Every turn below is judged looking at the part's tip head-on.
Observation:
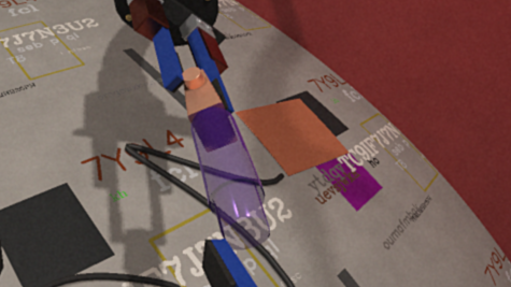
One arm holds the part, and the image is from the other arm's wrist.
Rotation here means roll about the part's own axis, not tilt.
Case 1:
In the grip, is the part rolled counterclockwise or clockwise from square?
clockwise
